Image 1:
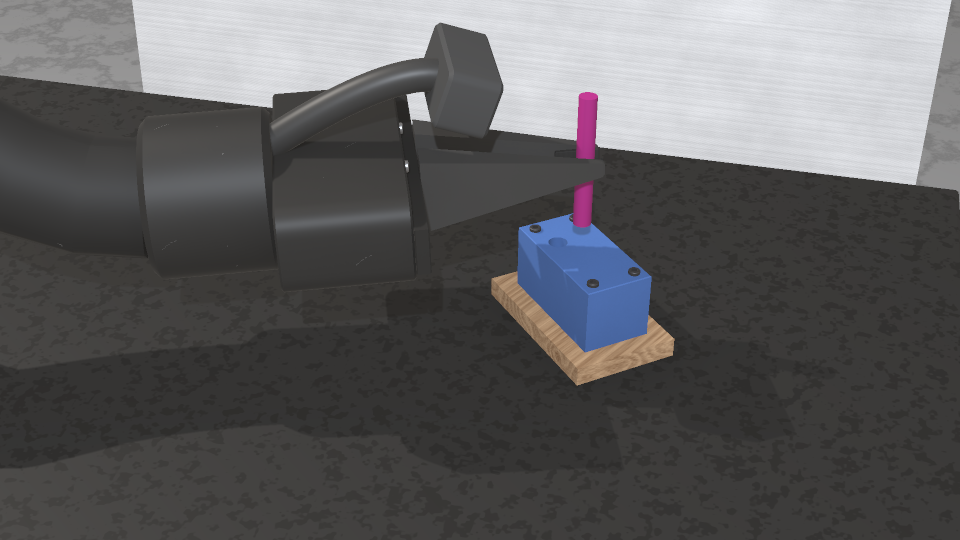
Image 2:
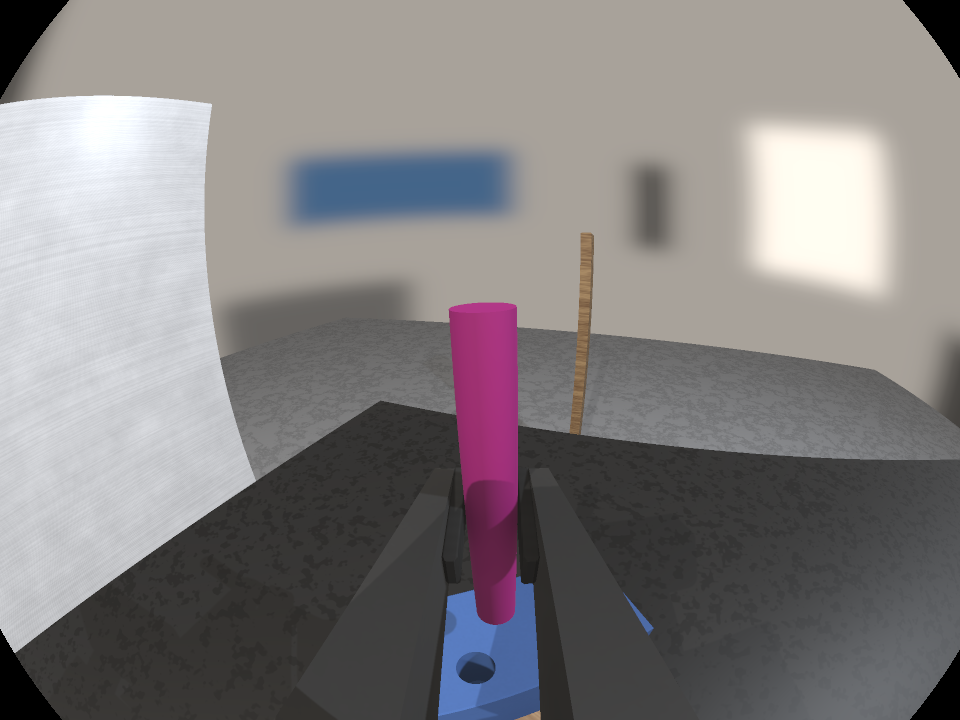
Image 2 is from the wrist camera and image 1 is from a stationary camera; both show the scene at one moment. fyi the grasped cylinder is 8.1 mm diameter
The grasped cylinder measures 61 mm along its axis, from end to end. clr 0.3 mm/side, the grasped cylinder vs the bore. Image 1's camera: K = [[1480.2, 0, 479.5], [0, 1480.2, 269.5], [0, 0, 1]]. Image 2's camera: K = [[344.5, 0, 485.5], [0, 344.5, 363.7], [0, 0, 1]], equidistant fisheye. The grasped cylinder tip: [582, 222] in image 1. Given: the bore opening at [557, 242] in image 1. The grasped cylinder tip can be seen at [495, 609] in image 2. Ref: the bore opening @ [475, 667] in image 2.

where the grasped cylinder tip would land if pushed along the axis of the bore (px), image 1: [580, 246]
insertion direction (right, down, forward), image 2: [0.01, 0.95, 0.31]
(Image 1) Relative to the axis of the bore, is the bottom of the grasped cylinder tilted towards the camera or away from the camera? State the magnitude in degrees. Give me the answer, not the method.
towards, 2 deg
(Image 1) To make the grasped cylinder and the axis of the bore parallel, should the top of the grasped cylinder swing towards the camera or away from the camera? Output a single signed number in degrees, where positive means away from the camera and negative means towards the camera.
-2
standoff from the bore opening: 12.1 mm
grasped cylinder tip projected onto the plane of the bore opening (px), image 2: [495, 633]
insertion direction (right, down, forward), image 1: [-0.01, 0.84, 0.54]
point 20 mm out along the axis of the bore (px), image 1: [559, 203]
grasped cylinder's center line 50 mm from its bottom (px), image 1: [587, 120]
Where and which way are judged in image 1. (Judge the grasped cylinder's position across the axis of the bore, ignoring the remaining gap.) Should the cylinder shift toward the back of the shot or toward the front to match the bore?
Toward the back
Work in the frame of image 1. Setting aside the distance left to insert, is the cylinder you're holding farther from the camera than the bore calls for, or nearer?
Nearer
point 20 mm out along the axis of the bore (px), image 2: [472, 630]
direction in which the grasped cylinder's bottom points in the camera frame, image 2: [0.04, 0.95, 0.31]
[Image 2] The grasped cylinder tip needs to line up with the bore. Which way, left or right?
left
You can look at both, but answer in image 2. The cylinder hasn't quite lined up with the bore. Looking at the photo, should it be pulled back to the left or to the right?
It should be pulled back to the left.
